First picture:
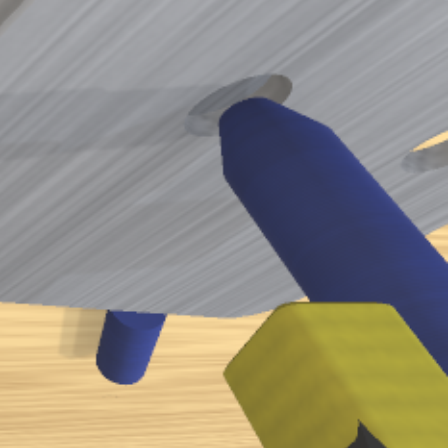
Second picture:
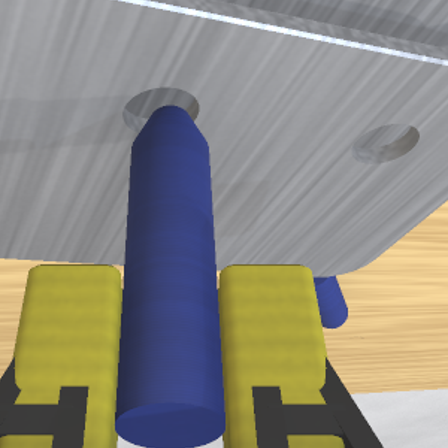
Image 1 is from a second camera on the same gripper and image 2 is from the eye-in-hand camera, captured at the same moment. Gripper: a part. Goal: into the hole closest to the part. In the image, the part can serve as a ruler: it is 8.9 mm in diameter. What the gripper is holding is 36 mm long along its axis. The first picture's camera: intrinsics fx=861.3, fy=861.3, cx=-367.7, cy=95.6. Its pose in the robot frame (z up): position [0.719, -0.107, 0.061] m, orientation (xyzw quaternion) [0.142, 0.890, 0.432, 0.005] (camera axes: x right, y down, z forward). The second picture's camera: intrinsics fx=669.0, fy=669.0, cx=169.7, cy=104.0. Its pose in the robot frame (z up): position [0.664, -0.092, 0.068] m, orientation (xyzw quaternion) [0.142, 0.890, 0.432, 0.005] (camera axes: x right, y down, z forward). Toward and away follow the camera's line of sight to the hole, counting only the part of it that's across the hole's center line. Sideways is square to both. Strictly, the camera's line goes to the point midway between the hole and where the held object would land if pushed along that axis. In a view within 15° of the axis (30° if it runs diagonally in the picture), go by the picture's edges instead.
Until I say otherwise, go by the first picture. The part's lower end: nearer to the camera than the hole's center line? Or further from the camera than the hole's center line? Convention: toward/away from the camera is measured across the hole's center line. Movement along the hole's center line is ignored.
further
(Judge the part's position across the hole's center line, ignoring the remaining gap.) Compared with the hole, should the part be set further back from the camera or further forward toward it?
Further forward
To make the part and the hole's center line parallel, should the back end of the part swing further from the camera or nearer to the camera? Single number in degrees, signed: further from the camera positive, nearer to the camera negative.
+11.1
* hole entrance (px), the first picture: (237, 106)
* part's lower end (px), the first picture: (246, 116)
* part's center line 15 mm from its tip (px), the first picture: (345, 244)
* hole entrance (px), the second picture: (161, 112)
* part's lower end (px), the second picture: (170, 120)
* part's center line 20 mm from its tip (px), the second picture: (170, 260)
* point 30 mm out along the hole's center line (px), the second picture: (195, 368)
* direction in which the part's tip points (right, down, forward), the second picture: [0.00, -0.67, 0.75]
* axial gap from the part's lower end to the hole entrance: 0.6 mm
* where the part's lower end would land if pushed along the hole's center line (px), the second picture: (169, 116)
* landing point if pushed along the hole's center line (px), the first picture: (242, 110)
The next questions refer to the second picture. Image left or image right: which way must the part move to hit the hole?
Image left
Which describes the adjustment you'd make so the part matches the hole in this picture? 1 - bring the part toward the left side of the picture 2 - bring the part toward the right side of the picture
1
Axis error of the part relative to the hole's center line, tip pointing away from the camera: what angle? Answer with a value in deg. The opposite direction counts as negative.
+9.7
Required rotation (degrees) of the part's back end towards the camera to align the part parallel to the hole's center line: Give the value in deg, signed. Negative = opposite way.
-9.7
